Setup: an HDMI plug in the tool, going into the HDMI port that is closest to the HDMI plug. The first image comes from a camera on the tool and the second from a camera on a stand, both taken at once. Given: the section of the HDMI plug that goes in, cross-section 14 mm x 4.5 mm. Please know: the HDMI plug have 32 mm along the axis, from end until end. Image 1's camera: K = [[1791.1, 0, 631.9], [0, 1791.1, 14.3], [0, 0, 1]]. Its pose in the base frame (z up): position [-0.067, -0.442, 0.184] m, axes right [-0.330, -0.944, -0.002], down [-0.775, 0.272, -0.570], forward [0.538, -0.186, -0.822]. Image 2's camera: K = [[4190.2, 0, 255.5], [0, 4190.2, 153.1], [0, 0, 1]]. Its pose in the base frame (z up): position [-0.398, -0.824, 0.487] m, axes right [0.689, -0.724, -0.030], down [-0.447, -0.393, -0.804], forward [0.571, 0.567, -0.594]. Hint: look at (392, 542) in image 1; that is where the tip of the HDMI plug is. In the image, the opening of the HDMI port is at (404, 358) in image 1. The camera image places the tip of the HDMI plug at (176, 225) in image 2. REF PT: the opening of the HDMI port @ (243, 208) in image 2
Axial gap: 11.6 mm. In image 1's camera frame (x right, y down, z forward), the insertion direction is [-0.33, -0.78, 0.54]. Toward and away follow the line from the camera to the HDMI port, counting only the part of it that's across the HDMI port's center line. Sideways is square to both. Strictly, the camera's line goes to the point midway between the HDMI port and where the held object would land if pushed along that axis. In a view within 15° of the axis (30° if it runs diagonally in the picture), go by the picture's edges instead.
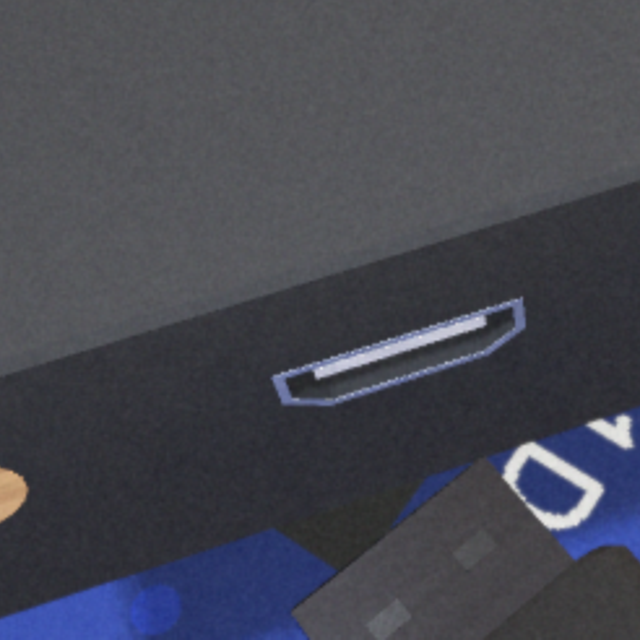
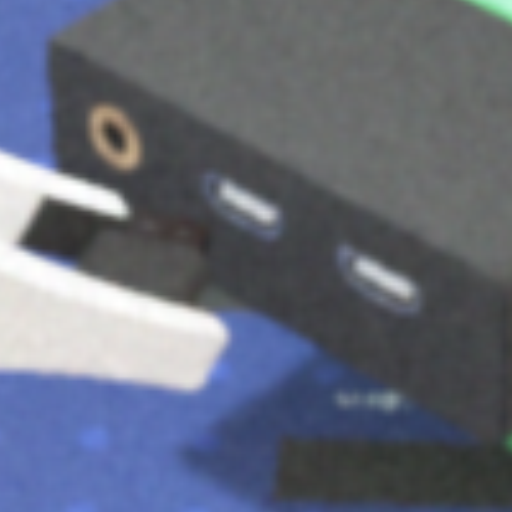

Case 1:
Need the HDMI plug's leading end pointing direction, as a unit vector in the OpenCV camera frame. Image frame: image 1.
[-0.66, -0.61, 0.44]
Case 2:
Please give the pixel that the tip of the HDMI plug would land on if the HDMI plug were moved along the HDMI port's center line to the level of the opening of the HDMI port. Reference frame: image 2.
(226, 192)
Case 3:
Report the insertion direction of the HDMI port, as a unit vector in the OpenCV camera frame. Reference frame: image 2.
[0.69, -0.45, 0.57]
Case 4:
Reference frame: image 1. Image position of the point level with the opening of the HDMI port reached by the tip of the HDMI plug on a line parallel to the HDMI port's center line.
(344, 368)
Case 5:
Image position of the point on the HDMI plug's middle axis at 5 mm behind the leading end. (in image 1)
(443, 606)
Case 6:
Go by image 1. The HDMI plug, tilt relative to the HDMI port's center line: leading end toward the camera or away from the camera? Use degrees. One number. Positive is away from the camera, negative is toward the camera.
1
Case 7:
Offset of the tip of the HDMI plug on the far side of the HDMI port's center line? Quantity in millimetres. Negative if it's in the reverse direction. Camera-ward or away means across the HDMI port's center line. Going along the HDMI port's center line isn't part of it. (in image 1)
-1
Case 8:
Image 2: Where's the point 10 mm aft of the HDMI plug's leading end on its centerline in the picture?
(152, 261)
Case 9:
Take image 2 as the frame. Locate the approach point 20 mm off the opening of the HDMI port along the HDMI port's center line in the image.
(156, 265)
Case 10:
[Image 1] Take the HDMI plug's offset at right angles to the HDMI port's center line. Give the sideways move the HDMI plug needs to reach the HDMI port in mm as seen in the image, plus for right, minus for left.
+4 mm
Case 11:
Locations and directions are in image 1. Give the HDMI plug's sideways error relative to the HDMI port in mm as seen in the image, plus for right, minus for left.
-4 mm
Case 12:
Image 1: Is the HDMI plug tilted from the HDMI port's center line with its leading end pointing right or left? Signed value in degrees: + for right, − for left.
-22
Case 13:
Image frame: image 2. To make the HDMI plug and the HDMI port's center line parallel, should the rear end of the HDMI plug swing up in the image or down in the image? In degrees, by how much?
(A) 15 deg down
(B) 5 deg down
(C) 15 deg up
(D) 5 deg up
C
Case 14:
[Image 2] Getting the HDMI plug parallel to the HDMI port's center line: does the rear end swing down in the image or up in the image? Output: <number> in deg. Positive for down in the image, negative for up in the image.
-15
